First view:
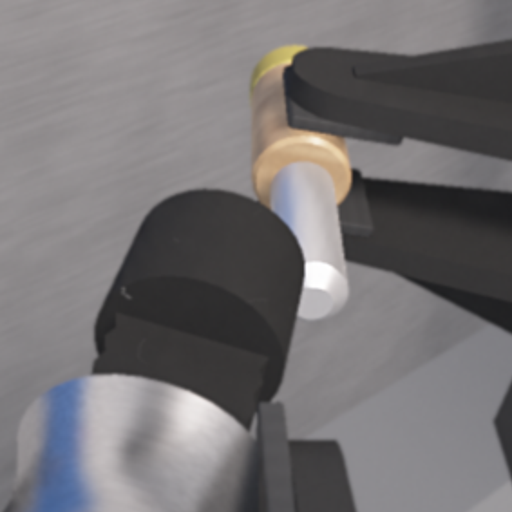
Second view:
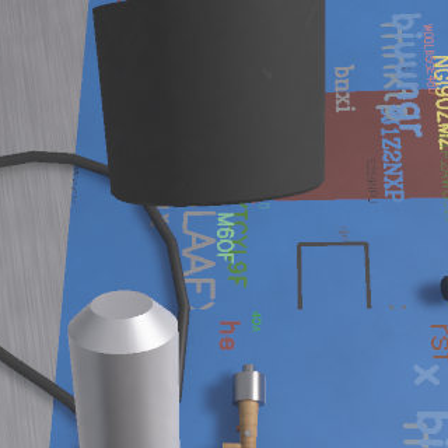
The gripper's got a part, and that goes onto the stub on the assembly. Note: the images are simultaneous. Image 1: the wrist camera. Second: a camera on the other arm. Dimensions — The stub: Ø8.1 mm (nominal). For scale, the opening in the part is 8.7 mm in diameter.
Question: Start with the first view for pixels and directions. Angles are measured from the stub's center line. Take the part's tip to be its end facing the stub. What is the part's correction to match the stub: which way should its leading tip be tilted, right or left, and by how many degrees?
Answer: Left, 11 degrees
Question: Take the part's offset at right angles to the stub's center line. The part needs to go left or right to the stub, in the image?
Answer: Right
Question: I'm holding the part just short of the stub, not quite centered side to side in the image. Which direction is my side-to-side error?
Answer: Leftward.
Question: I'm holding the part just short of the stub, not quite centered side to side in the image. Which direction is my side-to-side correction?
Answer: Rightward.
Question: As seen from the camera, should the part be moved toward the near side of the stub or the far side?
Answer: far
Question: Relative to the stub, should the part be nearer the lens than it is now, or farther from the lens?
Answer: Farther
